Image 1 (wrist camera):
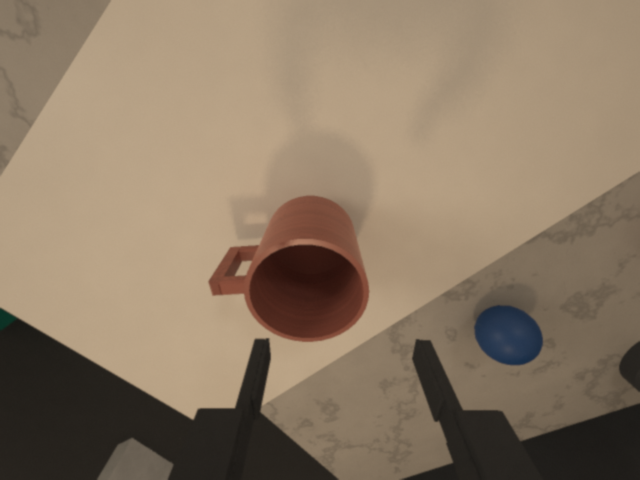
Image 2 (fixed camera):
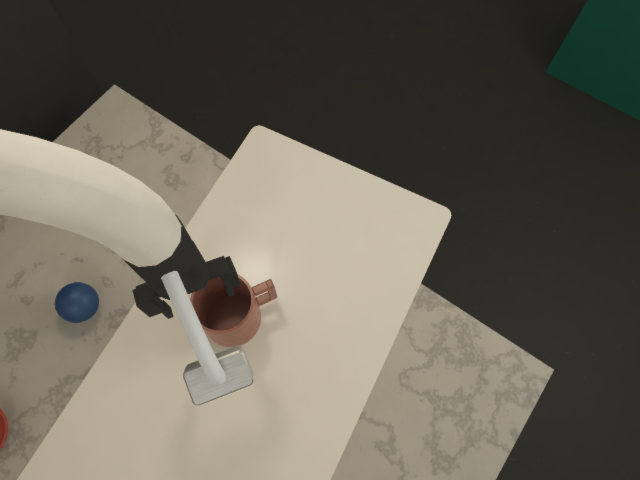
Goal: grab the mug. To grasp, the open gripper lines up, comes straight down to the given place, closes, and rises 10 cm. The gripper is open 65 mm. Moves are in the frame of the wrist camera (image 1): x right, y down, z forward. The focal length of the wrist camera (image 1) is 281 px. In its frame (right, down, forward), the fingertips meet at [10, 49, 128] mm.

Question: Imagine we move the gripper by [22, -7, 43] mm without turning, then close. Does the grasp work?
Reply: No

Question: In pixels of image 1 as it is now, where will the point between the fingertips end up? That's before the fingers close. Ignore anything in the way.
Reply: [372, 308]

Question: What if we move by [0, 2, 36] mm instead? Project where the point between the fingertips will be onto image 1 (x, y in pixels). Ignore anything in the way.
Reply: [337, 328]

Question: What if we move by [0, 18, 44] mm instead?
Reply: [336, 349]
